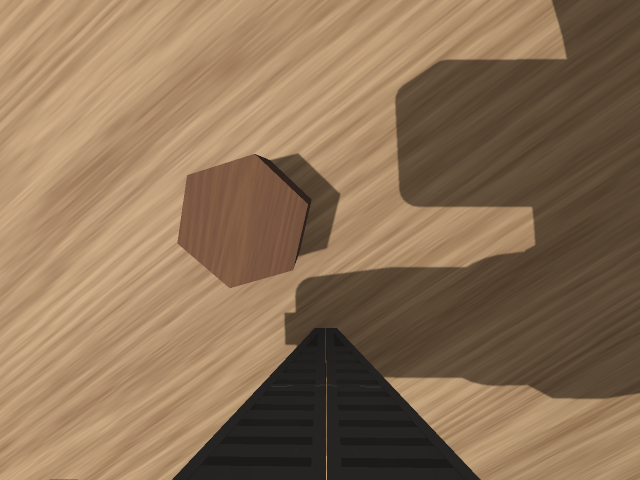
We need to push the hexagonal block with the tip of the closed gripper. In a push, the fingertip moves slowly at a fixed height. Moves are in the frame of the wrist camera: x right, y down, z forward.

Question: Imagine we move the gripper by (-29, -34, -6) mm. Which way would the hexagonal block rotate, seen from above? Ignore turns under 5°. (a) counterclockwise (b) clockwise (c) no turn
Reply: b

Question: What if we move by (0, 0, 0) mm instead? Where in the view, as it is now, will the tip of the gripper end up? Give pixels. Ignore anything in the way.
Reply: (327, 342)
